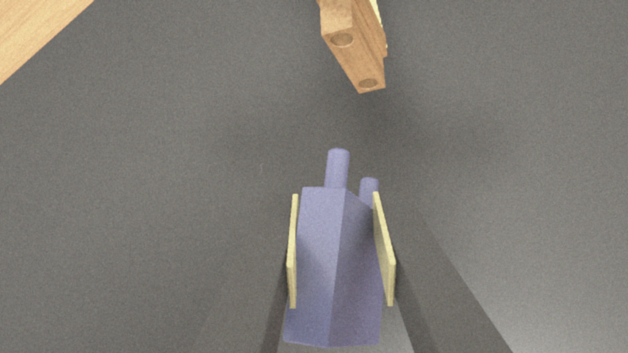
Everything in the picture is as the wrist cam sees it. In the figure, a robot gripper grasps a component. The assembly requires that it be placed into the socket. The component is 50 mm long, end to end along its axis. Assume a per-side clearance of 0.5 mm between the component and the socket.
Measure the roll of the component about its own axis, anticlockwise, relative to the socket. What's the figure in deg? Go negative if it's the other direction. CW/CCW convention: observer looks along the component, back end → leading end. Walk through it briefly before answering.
Across its leading end, its midline runs from (346, 166) to (365, 166)
Matched to the socket, that would run from (346, 166) to (365, 166)
So it's rolled about 0°
Answer: 0

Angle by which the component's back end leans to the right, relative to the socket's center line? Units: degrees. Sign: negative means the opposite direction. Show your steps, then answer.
Leading end at (355, 166)
50 mm back along its center line: (336, 342)
If it were straight, that would be at (367, 343)
The difference has a component of 31.6 px to the left
At about 3.75 px/mm, that's 31.6 / 3.75 = 8.4 mm
Its back end leans asin(8.4 / 50) = 10° that way, so its leading end points to the right
Answer: -10

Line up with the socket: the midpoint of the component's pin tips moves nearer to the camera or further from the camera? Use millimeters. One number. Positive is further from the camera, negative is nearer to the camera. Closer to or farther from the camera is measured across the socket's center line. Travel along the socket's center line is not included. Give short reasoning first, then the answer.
Leading end at (355, 166), socket at (356, 63)
Gap along the axis ≈ 40.1 mm
Pushed straight in, it lands at (348, 48)
Its miss has a component of 15.8 px nearer to the camera
Scale that way ≈ 1.78 px/mm
Offset = 15.8 / 1.78 = 8.9 mm
Answer: 8.9

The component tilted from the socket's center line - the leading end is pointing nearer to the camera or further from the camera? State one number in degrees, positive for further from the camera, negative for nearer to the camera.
-6

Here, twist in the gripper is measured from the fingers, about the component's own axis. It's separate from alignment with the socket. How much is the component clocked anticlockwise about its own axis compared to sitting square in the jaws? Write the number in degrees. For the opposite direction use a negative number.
22

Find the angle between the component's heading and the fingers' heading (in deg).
52 degrees

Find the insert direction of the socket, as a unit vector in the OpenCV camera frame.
[-0.03, -0.95, 0.31]

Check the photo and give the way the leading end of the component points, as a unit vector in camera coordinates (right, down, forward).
[0.12, -0.97, 0.20]
